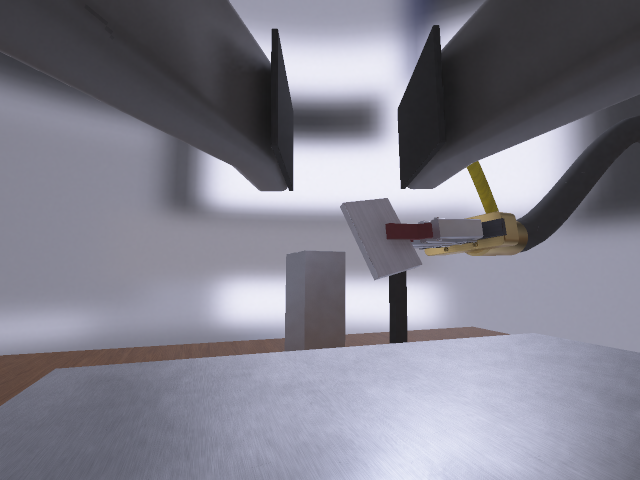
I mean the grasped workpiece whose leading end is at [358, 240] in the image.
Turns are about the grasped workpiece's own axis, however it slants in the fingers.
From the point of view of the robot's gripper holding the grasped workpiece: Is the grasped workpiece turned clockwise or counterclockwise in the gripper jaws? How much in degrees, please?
Clockwise, 18°
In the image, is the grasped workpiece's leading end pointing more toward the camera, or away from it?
Toward
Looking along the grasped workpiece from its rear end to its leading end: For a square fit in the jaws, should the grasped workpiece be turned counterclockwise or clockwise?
Counterclockwise
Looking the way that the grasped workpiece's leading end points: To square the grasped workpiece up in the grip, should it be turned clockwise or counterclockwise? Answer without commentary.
Counterclockwise
